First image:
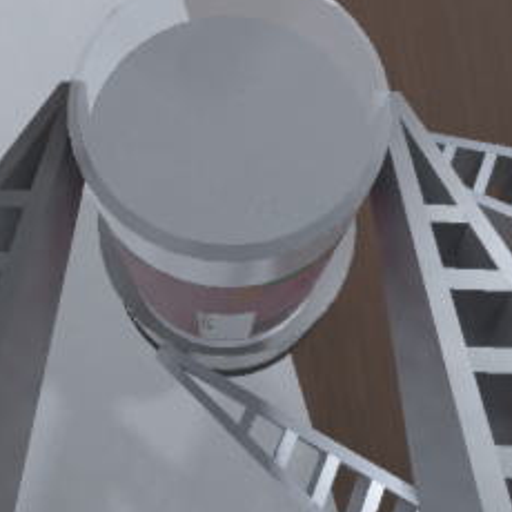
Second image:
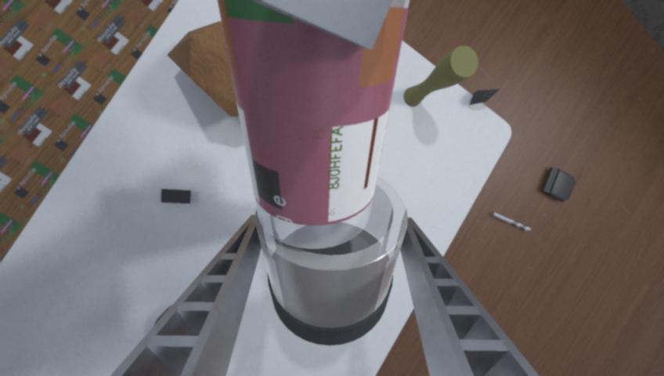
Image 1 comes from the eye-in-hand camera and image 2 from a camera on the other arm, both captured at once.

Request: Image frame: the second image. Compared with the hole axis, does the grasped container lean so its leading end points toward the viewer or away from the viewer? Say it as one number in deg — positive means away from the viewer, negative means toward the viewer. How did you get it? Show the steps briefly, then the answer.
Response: Leading end at (315, 208)
50 mm back along its center line: (315, 104)
If it were straight, that would be at (311, 105)
The difference has a component of 0.9 px away from the viewer
At about 0.99 px/mm, that's 0.9 / 0.99 = 0.9 mm
Its tail end leans asin(0.9 / 50) = 1° that way, so its leading end points toward the viewer
Answer: -1
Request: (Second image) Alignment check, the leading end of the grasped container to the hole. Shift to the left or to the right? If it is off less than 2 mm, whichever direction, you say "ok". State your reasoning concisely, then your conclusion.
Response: Leading end at (315, 208), hole at (331, 204)
Gap along the axis ≈ 1.0 mm
Pushed straight in, it lands at (315, 209)
Its miss has a component of 16.8 px to the left
Scale that way ≈ 2.03 px/mm
Offset = 16.8 / 2.03 = 8.3 mm
Answer: right
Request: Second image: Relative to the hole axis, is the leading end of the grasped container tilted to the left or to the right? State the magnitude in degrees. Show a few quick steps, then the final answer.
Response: Leading end at (315, 208)
50 mm back along its center line: (315, 104)
If it were straight, that would be at (311, 105)
The difference has a component of 3.9 px to the right
At about 2.77 px/mm, that's 3.9 / 2.77 = 1.4 mm
Its tail end leans asin(1.4 / 50) = 2° that way, so its leading end points to the left
Answer: left, 2°
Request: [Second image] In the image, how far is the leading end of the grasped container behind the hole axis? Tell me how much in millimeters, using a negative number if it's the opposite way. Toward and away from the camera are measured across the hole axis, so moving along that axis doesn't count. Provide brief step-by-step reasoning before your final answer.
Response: The second image: leading end at (315, 208), hole at (331, 204)
The first image: leading end at (224, 244), hole at (226, 213)
Let g be the gap along the axis, d the offset away from the second image's camera, and s the offset to the right in the second image
s ≈ -8.3 mm
In the second image it looks -1.7 mm out along the axis: 0.74 g + 0.67 d + 0.03 s = -1.7
In the first image it looks -0.1 mm across the axis (right is positive): -0.93 d + 0.37 s = -0.1
Solving: g = 0.9 mm, d = -3.2 mm
Answer: -3.2
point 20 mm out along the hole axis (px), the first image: (227, 194)
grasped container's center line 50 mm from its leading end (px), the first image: (226, 188)
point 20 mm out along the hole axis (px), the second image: (332, 171)
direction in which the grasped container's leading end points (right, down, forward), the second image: [-0.05, 0.79, 0.61]
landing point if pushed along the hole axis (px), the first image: (224, 245)
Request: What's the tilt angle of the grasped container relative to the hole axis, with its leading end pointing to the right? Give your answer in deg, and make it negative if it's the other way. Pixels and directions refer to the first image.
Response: 0
